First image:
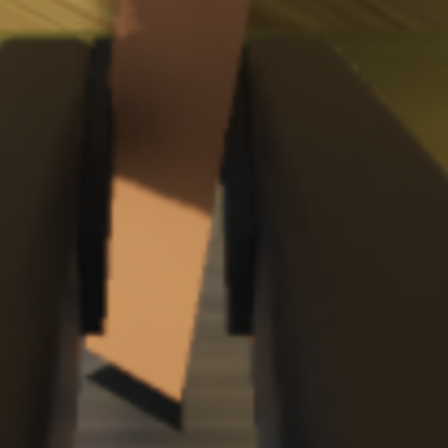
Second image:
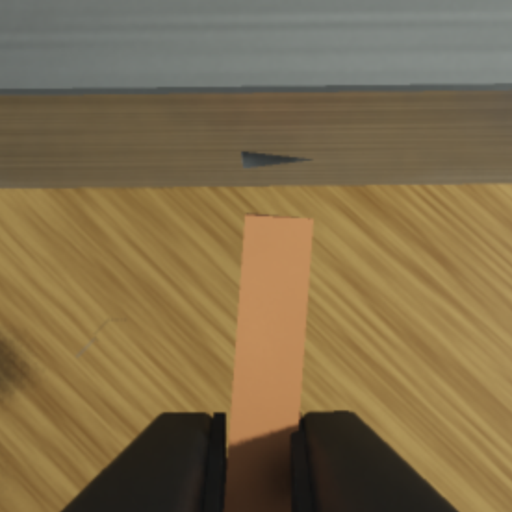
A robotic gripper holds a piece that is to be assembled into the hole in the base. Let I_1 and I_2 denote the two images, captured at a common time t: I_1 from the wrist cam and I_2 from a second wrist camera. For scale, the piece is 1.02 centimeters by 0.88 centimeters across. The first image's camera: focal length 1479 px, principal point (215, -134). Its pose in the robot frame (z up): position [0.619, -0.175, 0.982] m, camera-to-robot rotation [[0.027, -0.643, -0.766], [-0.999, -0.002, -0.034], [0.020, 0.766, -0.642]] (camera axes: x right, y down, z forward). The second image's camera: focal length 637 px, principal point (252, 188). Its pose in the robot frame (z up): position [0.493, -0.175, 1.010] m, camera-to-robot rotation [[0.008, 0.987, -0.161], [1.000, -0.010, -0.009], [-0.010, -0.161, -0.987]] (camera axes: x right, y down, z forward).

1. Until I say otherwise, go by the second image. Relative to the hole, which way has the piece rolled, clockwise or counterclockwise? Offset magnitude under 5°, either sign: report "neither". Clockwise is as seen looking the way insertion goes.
neither

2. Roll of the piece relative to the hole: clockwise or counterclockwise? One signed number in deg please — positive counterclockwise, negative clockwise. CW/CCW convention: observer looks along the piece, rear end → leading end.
0

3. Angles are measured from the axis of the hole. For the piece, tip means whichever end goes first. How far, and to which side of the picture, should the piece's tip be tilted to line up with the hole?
5° to the left

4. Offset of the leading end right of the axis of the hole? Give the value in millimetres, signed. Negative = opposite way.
0.1

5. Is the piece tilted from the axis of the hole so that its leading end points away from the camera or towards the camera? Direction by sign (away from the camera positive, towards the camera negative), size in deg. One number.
-9

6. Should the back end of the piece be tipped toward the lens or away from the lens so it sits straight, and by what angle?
Toward the lens, 9°
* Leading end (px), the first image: (148, 349)
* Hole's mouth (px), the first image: (150, 376)
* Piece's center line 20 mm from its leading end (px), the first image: (166, 224)
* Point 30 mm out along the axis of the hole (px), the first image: (148, 239)
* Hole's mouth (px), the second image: (266, 160)
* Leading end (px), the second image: (268, 215)
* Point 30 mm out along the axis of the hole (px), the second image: (269, 393)
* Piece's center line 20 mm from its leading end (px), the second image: (257, 367)
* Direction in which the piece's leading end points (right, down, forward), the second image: [0.07, -1.00, 0.01]
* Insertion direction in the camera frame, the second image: [-0.01, -0.99, 0.16]
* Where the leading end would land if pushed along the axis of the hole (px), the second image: (267, 159)
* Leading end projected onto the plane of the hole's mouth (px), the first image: (148, 379)

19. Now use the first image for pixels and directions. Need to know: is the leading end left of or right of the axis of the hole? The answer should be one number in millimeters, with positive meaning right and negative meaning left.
-0.1
